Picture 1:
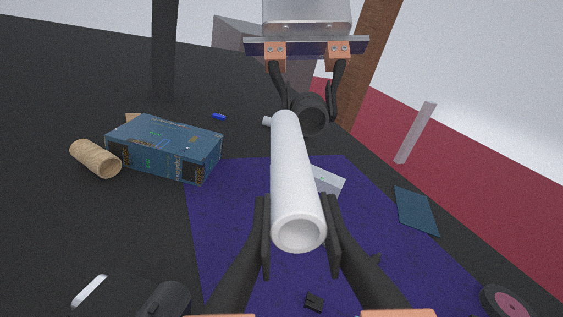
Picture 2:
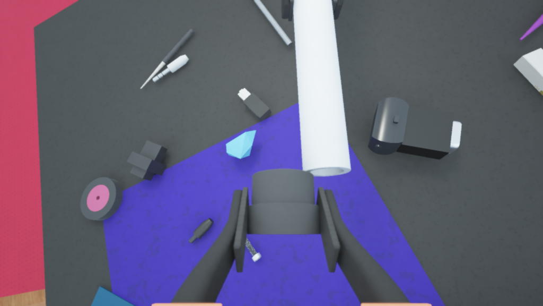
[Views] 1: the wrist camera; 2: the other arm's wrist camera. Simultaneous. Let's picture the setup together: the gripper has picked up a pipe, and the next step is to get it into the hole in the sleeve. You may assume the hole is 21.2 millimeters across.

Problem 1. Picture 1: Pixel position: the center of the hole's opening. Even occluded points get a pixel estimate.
[311, 121]

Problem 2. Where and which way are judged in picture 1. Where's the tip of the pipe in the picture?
[284, 123]

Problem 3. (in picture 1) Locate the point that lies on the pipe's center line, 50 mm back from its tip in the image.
[289, 156]

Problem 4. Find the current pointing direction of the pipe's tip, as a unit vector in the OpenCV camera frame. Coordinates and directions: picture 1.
[-0.04, -0.49, 0.87]

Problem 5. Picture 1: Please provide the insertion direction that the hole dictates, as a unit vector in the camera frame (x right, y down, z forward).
[-0.01, -0.51, 0.86]

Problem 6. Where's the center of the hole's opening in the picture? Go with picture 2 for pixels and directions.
[282, 175]

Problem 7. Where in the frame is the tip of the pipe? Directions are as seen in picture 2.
[326, 172]

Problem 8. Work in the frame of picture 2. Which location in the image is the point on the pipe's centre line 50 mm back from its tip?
[317, 72]

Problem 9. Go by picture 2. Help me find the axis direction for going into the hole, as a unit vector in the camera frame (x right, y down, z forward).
[0.00, 0.95, -0.30]

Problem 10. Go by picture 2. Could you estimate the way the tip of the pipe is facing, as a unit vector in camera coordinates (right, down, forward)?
[0.02, 0.96, -0.28]

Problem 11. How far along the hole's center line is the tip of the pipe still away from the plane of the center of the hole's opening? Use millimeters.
1.8 mm

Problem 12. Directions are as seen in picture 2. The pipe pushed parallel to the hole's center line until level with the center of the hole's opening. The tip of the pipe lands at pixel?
[326, 176]

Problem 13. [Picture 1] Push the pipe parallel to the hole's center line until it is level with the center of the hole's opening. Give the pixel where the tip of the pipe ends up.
[284, 122]

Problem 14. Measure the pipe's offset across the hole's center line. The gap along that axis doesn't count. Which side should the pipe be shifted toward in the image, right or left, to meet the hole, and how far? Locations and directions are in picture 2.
Left, 19.0 mm

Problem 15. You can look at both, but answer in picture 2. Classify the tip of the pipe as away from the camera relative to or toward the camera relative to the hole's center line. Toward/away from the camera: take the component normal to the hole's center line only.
away

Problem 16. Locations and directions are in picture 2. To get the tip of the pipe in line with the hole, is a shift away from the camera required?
no

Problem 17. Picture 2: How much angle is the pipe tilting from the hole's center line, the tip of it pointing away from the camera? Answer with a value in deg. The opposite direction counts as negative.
2

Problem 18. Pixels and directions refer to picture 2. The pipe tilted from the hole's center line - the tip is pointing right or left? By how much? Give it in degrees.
right, 1 degree

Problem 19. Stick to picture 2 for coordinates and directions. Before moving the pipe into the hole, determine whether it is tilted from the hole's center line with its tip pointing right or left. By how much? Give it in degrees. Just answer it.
right, 1 degree

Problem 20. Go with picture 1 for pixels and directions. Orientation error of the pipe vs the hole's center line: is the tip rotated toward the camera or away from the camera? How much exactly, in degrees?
away, 1 degree
